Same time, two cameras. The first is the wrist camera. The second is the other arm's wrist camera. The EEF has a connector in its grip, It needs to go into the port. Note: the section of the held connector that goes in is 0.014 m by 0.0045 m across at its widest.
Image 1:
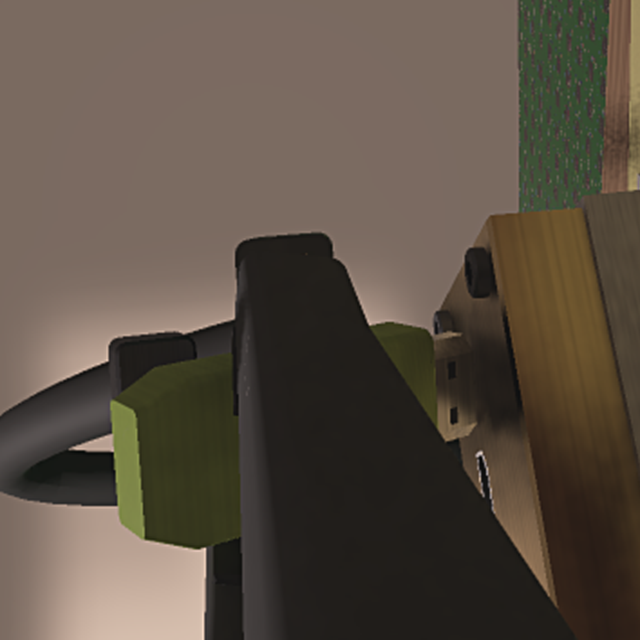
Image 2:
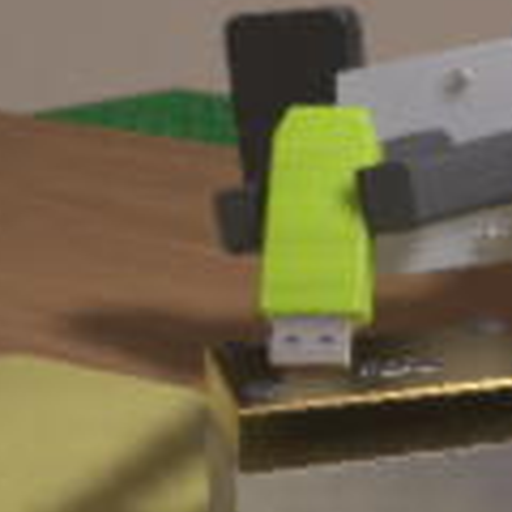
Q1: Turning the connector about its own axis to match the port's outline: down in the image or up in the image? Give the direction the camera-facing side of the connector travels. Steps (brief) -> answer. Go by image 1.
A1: Across its leading end, its midline runs from (462, 333) to (467, 434)
Matched to the port, that would run from (447, 335) to (483, 434)
So it's rolled about 26° down in the image
Final answer: Up
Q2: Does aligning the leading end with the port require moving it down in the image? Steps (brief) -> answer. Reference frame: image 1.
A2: Leading end at (464, 384), port at (489, 510)
Gap along the axis ≈ 1.3 mm
Pushed straight in, it lands at (474, 383)
Its miss has a component of 128.4 px up in the image
Scale that way ≈ 7.67 px/mm
Offset = 128.4 / 7.67 = 16.7 mm
Final answer: Yes
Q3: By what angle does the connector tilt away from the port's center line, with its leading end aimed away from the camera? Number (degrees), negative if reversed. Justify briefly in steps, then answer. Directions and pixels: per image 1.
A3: If it were straight, the connector would be seen about 79° from end-on
It's seen about 49° from end-on
Its tail end leans 79 - 49 = 30° toward the camera, so its leading end points away from the camera
Final answer: +30
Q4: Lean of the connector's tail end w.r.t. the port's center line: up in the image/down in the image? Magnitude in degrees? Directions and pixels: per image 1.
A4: 9 degrees down
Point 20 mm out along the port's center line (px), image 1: (339, 521)
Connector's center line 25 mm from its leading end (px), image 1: (315, 421)
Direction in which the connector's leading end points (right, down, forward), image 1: [0.85, -0.09, 0.52]
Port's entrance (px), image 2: (402, 367)
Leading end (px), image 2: (310, 365)
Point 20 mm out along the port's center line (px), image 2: (399, 261)
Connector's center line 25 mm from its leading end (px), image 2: (320, 237)
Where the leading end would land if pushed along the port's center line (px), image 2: (310, 372)
